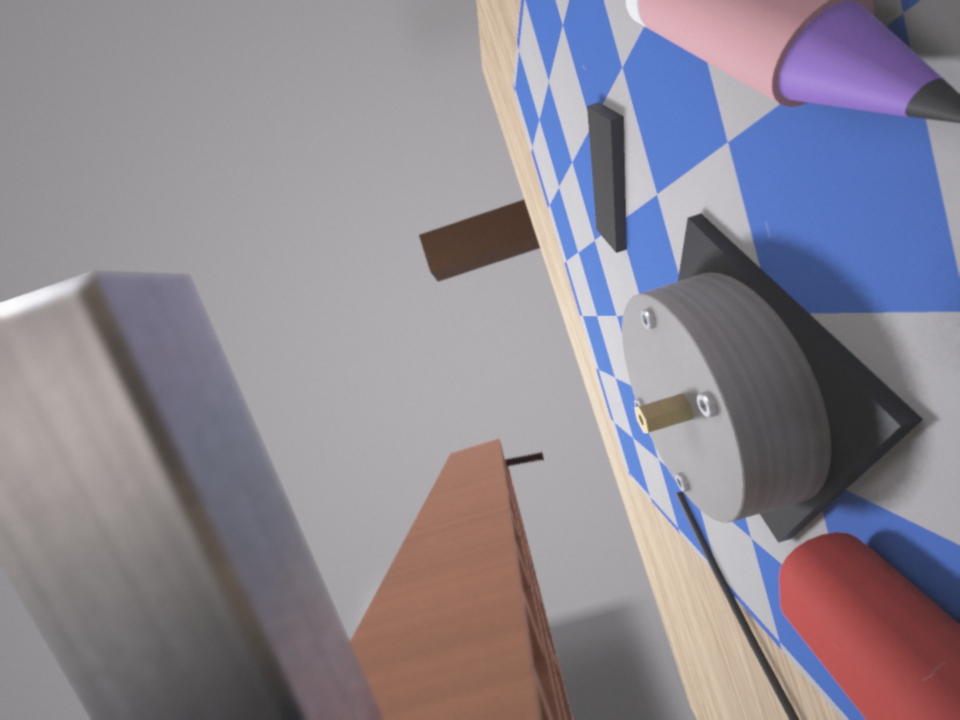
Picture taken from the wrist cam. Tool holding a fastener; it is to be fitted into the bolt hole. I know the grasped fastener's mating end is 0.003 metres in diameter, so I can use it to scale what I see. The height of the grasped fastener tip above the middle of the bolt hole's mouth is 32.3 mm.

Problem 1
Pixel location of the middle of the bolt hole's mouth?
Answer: [641, 419]
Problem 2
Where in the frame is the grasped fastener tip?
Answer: [543, 456]
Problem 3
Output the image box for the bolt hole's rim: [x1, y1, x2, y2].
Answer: [638, 414, 643, 425]
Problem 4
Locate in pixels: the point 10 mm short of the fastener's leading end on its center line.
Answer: [511, 461]
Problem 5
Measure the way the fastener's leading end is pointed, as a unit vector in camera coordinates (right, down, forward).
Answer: [0.98, -0.19, -0.03]
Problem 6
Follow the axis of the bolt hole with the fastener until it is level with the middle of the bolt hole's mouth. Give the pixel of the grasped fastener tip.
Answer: [643, 425]
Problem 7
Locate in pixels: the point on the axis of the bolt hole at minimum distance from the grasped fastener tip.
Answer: [541, 450]
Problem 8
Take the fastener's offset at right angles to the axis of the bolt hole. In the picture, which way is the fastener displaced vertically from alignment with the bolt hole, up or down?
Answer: Down
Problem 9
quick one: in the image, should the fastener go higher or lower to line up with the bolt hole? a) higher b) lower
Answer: a
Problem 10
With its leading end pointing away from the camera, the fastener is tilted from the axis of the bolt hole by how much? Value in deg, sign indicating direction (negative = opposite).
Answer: 3
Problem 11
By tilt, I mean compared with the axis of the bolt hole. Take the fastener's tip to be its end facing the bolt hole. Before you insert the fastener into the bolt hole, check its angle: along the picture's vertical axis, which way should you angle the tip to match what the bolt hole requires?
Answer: Up
